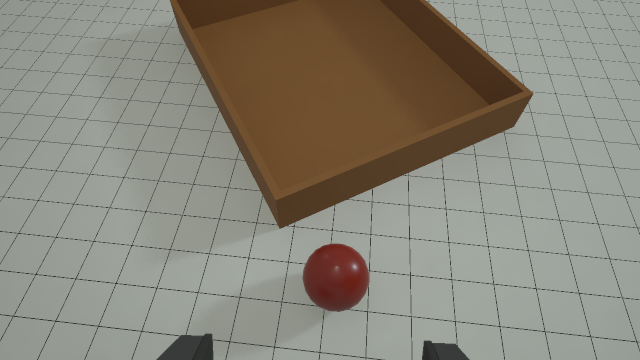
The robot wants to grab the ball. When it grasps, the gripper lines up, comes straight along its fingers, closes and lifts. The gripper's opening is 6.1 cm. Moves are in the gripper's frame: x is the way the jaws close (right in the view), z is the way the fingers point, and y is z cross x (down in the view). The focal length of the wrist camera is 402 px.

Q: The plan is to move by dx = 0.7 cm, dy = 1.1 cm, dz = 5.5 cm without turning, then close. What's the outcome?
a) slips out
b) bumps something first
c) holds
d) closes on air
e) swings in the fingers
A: a

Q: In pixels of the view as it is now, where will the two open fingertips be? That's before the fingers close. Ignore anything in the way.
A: (265, 287) and (406, 291)

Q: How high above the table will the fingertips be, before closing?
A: 2.2 cm

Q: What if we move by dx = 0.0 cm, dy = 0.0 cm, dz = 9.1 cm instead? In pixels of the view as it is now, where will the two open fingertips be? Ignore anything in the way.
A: (261, 230) and (380, 233)

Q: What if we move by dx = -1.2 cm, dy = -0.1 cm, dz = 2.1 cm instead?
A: (194, 306) and (372, 311)

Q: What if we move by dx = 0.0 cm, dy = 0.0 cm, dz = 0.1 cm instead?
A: (214, 346) and (420, 352)
